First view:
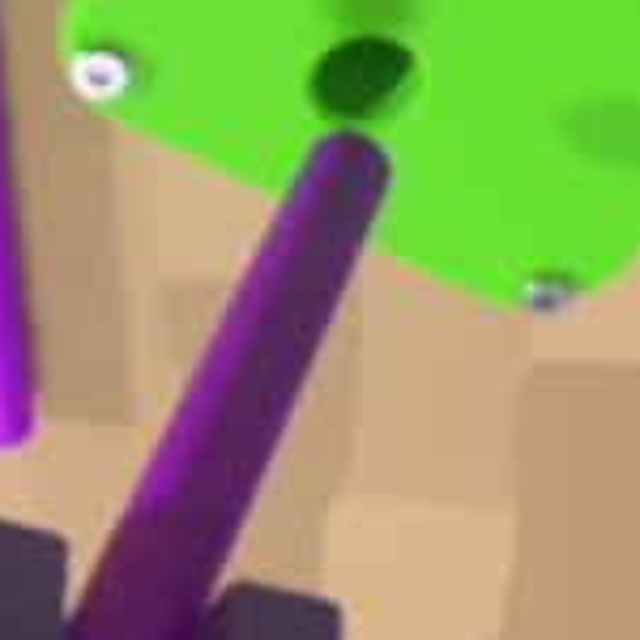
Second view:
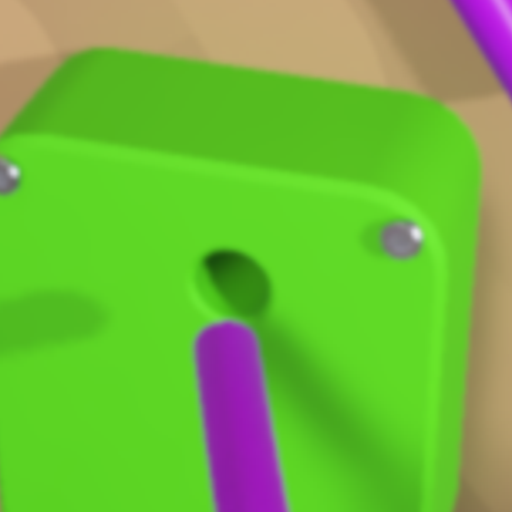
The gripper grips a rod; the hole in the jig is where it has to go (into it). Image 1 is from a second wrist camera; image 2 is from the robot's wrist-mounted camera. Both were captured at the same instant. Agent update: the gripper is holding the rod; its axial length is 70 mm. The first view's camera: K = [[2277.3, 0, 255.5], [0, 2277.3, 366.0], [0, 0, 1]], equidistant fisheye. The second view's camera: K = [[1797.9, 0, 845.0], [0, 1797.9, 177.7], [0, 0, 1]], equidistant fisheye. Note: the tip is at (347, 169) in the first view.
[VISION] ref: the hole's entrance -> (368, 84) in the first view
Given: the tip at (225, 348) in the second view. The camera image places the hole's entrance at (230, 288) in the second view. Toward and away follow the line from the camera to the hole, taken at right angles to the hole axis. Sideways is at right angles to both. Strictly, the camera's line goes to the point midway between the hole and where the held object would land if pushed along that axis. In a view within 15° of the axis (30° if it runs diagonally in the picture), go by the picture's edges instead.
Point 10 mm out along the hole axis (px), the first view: (377, 158)
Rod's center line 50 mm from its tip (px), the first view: (182, 519)
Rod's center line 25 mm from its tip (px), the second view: (247, 485)
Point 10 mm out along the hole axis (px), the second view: (207, 332)
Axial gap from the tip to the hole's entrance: 13.1 mm
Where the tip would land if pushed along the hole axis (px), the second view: (254, 289)
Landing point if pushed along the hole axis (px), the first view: (337, 72)

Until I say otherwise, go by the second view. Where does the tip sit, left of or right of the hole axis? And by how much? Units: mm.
Right, 2.7 mm

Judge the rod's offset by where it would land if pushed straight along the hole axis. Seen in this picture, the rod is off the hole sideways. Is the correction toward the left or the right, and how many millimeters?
Toward the left, 2.7 mm

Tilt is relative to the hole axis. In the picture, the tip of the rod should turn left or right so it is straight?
right

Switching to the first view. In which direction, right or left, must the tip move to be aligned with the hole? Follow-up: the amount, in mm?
Right, 2.6 mm

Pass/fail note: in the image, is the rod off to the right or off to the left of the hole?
Off to the left
